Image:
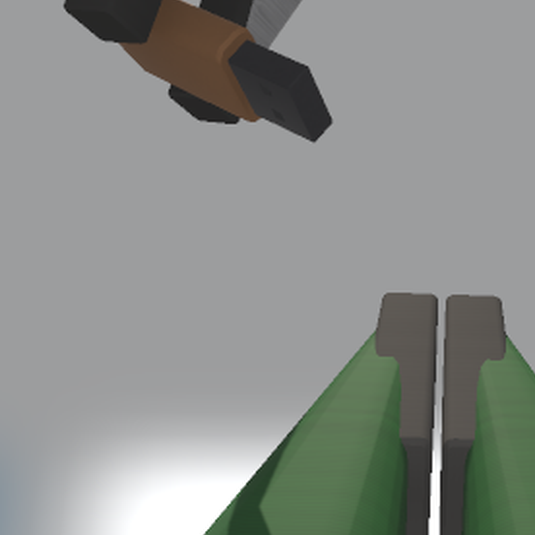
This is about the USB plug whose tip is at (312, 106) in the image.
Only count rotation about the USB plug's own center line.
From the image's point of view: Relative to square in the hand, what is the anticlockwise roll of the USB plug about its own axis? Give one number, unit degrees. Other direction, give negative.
-14.6
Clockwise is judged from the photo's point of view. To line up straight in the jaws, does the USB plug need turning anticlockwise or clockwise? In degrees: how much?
anticlockwise, 14.6 deg
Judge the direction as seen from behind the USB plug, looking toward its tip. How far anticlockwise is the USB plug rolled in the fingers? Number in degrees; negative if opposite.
14.6
